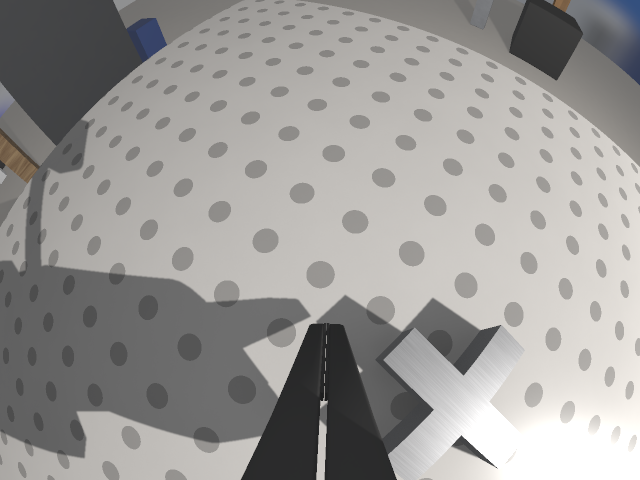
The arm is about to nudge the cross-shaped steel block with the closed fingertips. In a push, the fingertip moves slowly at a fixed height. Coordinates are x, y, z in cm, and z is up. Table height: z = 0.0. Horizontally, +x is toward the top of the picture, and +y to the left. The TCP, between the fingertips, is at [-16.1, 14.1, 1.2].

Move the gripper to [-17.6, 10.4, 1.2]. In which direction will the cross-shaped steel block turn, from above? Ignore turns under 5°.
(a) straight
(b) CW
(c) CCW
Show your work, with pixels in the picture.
The push goes from [326, 327] to [416, 360].
In the picture, it goes mostly right.
The center of mass is at [453, 403].
The push's line passes above the center of mass.
Pushing right, above the center of mass, turns it clockwise.
Answer: b
